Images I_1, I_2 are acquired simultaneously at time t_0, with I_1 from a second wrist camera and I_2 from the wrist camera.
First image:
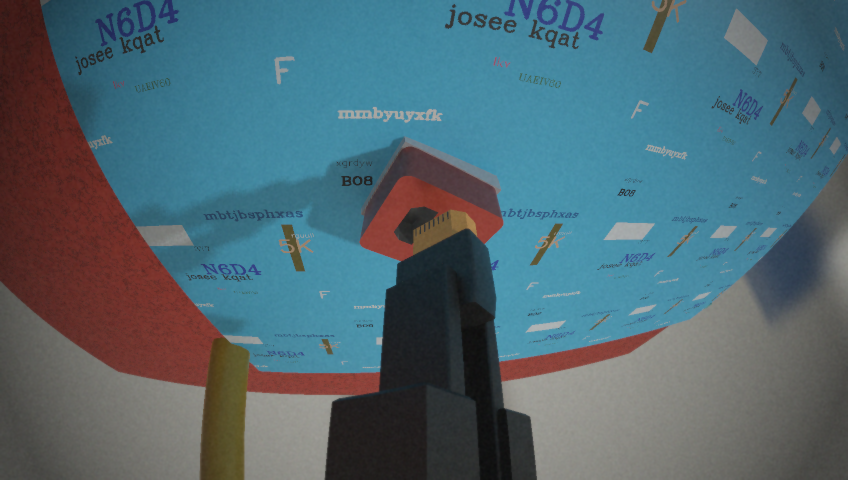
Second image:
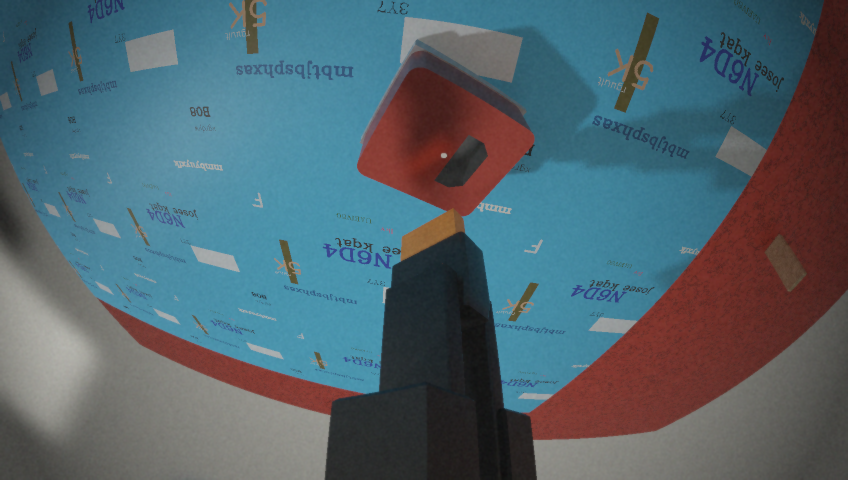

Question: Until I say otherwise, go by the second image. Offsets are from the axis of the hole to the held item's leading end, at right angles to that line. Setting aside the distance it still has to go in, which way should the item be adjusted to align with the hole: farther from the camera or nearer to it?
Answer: Nearer
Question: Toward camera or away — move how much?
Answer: 14.4 mm toward the camera.
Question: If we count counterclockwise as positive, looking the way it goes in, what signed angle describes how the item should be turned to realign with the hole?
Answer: 22°
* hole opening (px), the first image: (413, 225)
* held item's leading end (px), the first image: (440, 227)
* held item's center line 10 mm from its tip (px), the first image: (441, 249)
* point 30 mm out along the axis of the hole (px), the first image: (411, 284)
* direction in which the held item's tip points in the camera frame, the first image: [0.00, -0.74, 0.68]
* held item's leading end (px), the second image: (435, 230)
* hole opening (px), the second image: (463, 165)
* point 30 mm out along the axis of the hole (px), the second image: (472, 224)
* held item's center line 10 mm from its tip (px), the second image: (436, 252)
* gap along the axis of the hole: 17.2 mm
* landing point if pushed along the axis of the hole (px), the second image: (434, 198)
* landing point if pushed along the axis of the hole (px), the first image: (438, 195)
